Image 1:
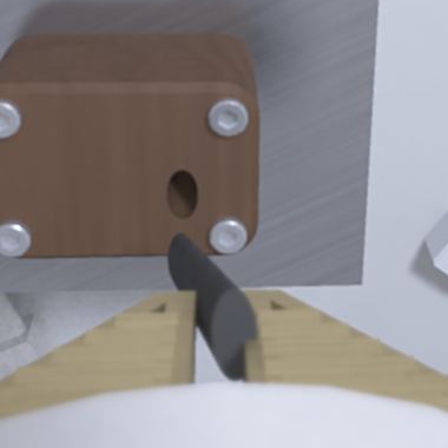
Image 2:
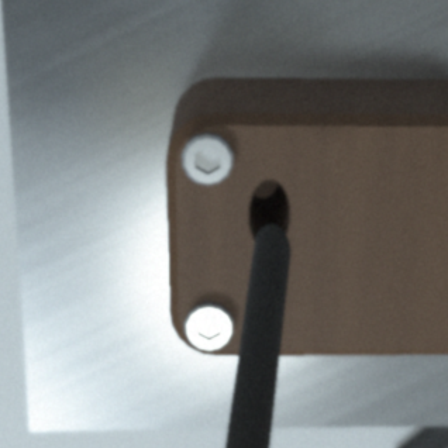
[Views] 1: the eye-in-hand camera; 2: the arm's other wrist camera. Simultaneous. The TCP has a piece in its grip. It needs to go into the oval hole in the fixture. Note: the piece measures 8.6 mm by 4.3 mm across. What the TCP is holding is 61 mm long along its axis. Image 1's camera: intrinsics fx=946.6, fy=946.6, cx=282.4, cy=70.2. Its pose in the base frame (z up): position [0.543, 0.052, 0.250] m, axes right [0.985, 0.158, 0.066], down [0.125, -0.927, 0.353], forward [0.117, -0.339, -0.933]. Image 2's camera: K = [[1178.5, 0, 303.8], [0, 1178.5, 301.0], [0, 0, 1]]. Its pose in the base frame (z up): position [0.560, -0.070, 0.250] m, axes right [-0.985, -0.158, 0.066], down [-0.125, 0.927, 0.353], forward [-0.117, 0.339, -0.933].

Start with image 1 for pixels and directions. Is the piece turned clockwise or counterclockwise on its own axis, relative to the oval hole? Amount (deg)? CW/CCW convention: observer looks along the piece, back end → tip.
0.2° counterclockwise

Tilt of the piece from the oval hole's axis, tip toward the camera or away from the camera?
away

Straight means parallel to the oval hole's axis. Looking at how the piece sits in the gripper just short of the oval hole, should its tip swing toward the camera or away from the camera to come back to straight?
Its tip should swing 25.7° toward the camera.

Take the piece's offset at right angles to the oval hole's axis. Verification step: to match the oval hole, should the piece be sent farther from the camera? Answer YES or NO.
NO

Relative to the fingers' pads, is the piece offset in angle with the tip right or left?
left

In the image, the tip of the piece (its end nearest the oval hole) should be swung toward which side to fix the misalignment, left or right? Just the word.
right

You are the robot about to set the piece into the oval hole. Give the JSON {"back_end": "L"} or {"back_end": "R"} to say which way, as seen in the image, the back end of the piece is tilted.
{"back_end": "R"}

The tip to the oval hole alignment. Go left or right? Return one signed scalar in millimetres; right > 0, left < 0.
-1

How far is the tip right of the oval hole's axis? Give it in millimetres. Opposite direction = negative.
1

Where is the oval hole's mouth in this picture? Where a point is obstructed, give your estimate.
[182, 194]

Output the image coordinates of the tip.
[181, 260]

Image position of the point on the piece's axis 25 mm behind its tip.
[197, 282]

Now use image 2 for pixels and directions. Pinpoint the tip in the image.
[272, 251]

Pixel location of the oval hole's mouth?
[269, 215]

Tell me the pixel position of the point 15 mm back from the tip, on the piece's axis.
[260, 348]

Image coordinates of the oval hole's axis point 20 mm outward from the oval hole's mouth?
[276, 265]

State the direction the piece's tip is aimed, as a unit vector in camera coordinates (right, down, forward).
[0.07, -0.71, 0.70]

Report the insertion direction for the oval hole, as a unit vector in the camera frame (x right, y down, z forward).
[-0.07, -0.35, 0.93]

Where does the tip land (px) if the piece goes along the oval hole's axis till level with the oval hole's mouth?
[266, 205]

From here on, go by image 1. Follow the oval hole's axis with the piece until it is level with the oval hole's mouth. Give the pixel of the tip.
[185, 201]
